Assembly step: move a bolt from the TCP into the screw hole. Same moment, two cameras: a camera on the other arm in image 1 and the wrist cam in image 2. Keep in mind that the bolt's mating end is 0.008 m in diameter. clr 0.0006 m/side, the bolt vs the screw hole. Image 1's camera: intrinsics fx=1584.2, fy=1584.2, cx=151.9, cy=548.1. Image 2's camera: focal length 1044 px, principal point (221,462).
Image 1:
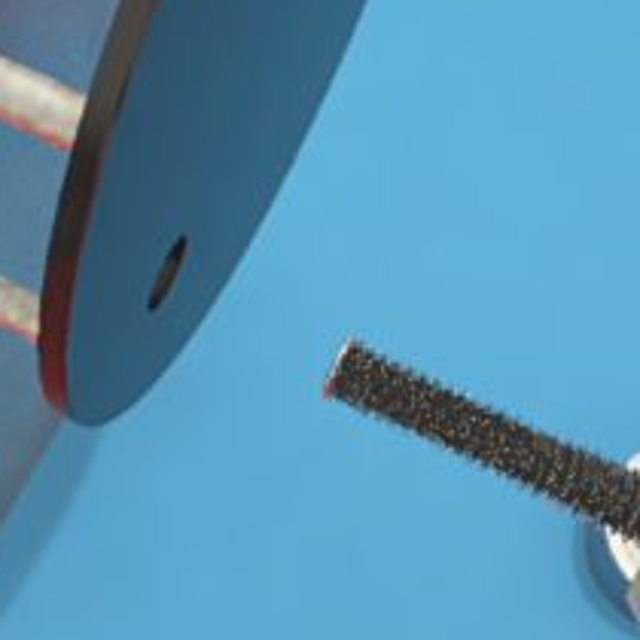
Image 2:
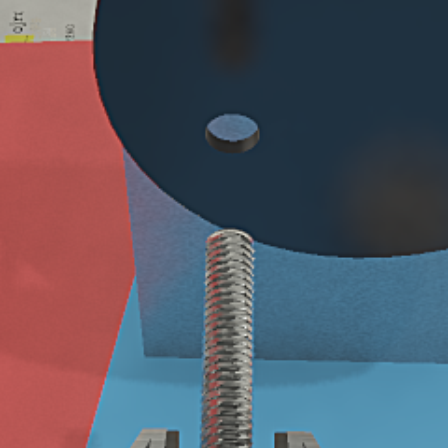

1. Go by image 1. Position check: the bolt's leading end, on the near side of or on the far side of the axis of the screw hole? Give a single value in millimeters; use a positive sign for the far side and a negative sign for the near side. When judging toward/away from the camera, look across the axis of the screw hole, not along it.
2
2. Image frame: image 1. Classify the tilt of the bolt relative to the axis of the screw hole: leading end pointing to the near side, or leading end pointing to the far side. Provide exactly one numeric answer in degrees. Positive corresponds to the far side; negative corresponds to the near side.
0.3
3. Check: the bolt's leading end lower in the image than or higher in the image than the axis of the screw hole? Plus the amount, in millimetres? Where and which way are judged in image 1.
1 mm lower
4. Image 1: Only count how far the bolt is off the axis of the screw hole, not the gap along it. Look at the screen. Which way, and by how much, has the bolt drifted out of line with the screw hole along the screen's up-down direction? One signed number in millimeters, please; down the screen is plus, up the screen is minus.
+1 mm
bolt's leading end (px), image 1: (334,365)
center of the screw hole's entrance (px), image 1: (167,274)
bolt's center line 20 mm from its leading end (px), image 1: (505,445)
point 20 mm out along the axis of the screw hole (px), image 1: (334,353)
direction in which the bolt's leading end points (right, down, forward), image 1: [-0.89, -0.44, 0.14]
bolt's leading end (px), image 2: (230,242)
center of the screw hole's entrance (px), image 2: (232,134)
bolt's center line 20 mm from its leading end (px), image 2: (228,348)
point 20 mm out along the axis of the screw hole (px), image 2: (230,230)
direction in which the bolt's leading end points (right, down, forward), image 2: [0.02, -0.90, 0.44]
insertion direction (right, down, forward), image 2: [0.02, -0.90, 0.44]
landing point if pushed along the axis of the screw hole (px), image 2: (231,145)
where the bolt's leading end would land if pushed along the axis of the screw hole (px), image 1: (166,285)
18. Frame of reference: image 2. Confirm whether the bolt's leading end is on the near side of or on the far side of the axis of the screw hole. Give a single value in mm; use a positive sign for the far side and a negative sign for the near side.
3
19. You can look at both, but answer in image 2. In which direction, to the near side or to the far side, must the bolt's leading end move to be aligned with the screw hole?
near side
